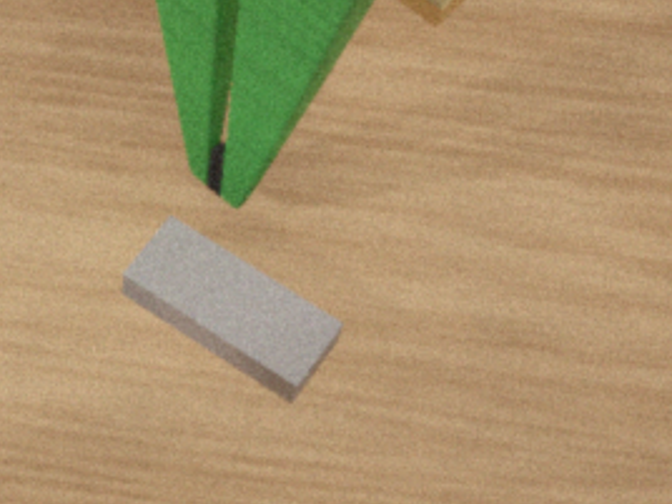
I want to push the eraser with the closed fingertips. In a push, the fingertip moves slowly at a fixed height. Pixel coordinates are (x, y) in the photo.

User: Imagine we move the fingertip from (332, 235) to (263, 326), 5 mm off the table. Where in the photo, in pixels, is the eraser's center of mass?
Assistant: (230, 308)

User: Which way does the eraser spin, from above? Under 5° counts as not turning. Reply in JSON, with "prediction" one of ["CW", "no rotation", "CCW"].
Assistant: {"prediction": "CW"}
